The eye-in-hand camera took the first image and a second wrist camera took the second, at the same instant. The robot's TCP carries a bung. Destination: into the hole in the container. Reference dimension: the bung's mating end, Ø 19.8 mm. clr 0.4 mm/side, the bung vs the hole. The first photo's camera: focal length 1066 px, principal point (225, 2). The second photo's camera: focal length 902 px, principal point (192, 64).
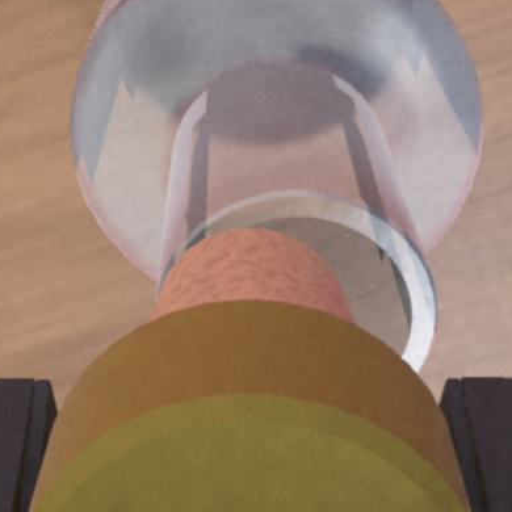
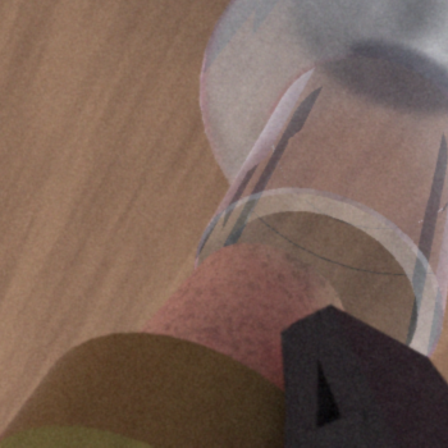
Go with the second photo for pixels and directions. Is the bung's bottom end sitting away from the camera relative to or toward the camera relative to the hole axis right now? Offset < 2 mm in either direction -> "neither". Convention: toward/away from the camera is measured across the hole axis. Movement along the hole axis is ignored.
away
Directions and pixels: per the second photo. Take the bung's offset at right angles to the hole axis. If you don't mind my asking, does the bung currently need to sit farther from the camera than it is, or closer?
closer
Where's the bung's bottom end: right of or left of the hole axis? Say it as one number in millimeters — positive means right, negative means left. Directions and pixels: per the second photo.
-4
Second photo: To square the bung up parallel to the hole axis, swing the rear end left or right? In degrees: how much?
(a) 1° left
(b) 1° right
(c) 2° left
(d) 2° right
d
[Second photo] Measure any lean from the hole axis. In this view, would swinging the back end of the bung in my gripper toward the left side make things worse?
Yes
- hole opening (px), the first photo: (296, 320)
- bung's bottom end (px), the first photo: (251, 313)
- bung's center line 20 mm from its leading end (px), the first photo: (250, 470)
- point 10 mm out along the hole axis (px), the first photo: (304, 393)
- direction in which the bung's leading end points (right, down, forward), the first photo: [0.03, -0.26, 0.97]
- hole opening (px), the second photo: (312, 299)
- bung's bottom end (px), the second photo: (266, 312)
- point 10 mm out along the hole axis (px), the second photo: (287, 368)
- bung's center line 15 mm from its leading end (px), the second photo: (213, 419)
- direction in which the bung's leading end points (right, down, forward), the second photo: [0.37, -0.38, 0.84]
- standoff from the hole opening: 2 mm
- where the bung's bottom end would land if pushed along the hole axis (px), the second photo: (271, 302)
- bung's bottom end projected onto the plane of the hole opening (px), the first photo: (250, 302)
